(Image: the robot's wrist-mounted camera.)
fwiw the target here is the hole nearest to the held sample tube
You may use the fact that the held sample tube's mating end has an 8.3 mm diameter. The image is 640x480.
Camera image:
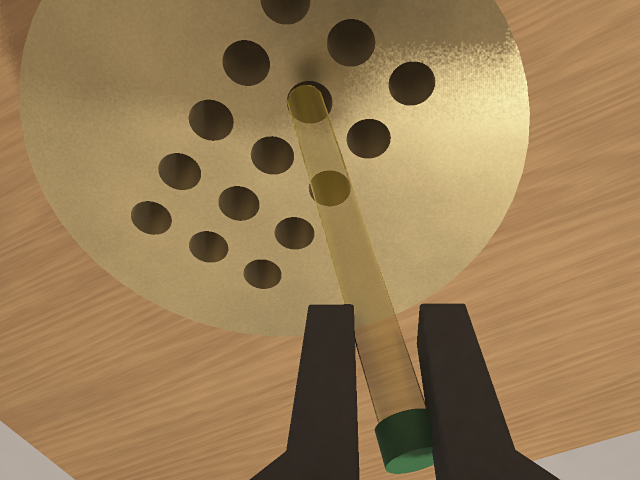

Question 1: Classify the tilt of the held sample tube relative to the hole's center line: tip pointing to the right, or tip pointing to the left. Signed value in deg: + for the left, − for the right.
15
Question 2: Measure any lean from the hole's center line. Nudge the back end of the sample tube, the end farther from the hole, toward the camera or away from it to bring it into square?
Toward the camera
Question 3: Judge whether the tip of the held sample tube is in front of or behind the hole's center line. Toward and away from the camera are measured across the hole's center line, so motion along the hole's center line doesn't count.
In front
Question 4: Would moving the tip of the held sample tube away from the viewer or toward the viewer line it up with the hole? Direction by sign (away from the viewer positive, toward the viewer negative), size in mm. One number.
4.5
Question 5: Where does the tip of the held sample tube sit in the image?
x=304, y=97
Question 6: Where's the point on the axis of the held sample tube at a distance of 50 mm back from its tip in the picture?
x=356, y=266
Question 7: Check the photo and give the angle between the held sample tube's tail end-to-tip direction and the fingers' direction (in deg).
21°
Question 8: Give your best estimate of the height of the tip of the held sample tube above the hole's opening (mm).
7.6 mm
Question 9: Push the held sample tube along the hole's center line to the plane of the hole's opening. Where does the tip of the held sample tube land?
x=305, y=84
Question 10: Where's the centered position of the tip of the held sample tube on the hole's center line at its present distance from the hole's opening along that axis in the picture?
x=308, y=116
